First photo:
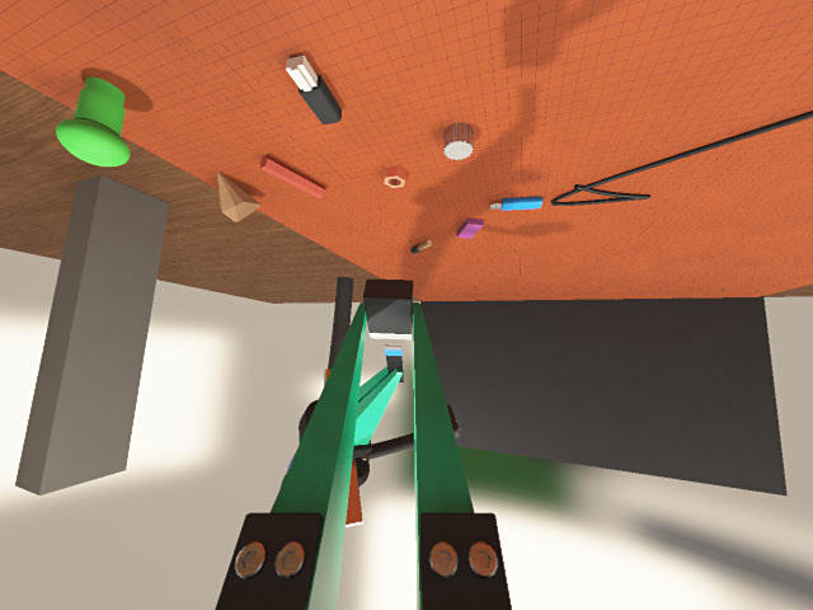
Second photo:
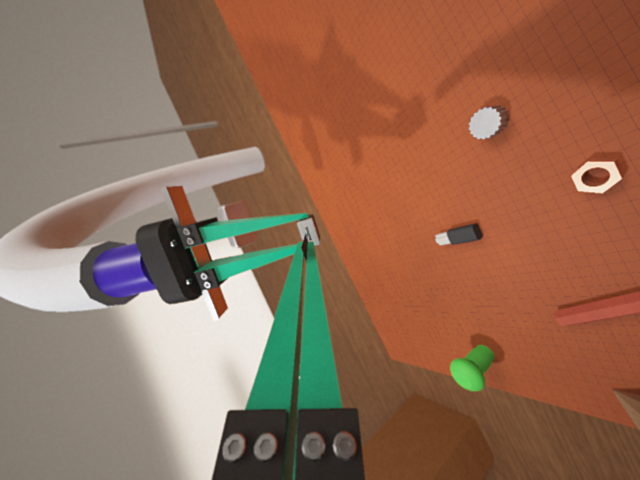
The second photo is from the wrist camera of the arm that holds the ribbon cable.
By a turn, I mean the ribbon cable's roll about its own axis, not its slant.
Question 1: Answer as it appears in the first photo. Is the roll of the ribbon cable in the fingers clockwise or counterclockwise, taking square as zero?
clockwise

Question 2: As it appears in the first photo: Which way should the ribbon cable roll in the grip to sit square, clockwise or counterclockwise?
counterclockwise

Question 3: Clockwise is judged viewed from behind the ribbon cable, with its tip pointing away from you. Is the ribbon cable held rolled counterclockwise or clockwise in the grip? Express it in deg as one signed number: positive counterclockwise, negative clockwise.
16
